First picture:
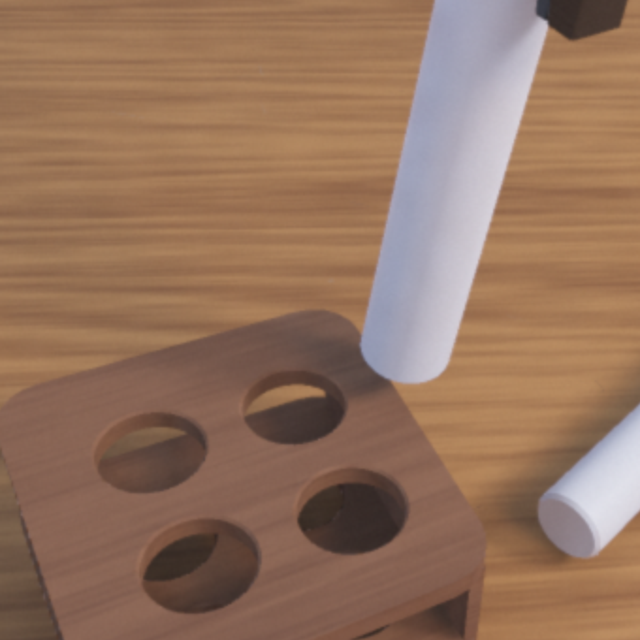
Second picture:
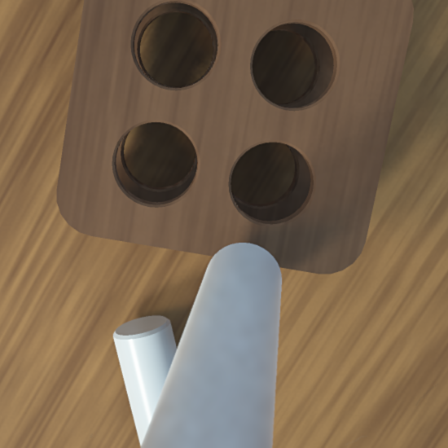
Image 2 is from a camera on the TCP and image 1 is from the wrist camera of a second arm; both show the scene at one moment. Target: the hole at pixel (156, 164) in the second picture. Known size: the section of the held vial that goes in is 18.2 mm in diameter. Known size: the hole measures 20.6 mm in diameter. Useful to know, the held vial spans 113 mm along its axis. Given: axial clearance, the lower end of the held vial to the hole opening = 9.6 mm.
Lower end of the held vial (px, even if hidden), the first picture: (404, 351)
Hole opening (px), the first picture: (351, 508)
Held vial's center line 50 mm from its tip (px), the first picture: (452, 167)
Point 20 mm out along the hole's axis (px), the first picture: (351, 436)
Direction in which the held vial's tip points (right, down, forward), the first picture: [-0.24, 0.67, 0.70]
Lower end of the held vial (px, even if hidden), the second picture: (243, 277)
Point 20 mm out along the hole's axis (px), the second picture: (153, 173)
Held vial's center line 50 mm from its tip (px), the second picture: (225, 364)
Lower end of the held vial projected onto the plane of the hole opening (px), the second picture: (240, 268)
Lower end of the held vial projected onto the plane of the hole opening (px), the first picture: (403, 384)
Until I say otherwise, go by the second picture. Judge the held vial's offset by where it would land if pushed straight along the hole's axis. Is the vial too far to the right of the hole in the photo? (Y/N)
Y
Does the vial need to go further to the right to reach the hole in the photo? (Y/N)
N
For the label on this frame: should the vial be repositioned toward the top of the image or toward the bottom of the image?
Top
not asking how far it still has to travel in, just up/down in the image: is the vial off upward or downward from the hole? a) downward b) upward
a
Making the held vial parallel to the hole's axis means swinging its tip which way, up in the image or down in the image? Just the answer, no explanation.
Down
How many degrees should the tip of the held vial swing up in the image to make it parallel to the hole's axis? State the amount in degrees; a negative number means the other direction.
-4
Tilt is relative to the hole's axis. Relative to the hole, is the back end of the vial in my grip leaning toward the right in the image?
No
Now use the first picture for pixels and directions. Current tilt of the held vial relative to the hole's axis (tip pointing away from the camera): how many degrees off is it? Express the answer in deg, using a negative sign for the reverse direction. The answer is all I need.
5
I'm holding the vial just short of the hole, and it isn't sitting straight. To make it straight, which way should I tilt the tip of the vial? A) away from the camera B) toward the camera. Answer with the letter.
B
